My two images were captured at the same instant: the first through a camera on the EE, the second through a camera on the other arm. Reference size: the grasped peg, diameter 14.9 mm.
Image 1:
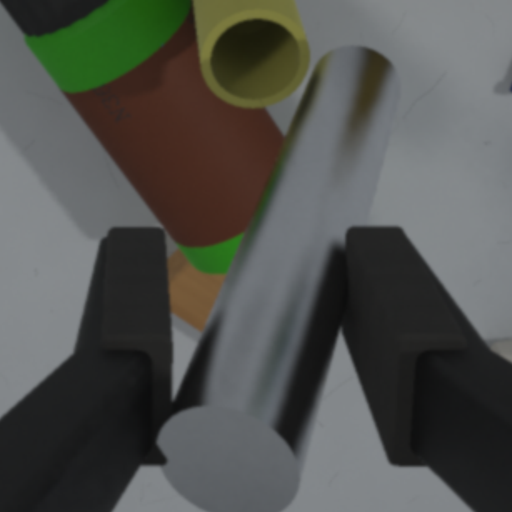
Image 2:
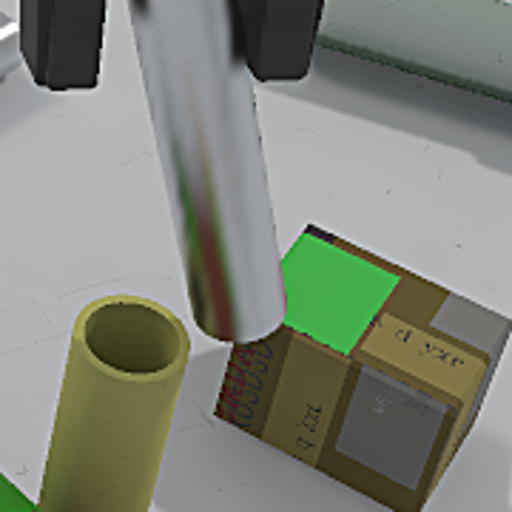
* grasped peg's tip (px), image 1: (355, 86)
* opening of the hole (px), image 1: (255, 59)
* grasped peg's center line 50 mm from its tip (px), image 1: (298, 253)
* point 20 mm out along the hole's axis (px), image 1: (267, 115)
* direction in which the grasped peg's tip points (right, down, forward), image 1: [0.32, -0.43, 0.85]
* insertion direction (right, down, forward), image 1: [0.01, -0.45, 0.89]
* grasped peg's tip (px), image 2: (239, 306)
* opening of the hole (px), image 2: (131, 337)
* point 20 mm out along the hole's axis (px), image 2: (152, 249)
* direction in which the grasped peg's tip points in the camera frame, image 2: [0.27, 0.71, 0.65]
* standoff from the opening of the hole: 7.6 mm
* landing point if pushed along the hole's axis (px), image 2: (230, 338)
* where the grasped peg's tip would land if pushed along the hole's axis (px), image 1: (347, 66)
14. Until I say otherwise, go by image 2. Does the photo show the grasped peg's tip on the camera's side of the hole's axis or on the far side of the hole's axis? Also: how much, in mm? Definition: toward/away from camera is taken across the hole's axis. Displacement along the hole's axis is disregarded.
far side, 5.5 mm
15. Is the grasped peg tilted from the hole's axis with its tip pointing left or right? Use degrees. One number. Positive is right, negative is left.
+16
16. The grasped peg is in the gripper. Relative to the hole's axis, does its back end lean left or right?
left
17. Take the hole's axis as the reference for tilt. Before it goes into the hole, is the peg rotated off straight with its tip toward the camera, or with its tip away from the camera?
It's rotated with its tip away from the camera.
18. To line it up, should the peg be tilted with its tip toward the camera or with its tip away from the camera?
Tilt it 8° with its tip toward the camera.
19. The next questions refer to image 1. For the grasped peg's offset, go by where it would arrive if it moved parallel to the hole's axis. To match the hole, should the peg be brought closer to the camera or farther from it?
Closer
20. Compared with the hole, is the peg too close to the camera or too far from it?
Too far
